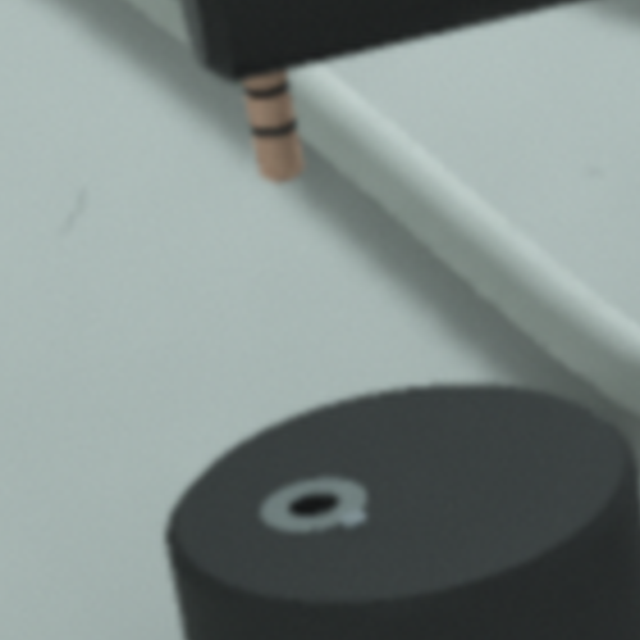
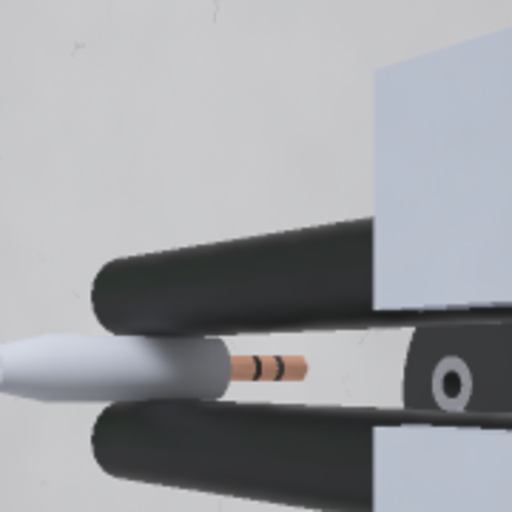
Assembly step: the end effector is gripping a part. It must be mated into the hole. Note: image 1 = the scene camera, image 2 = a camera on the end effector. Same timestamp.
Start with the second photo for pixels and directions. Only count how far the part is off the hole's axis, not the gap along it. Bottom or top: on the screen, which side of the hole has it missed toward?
top
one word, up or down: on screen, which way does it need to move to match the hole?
down
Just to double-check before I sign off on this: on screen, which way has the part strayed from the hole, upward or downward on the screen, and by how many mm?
Upward, 2 mm
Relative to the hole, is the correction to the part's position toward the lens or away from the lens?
Away from the lens
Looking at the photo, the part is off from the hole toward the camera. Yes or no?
Yes
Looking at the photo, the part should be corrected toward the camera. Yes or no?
No
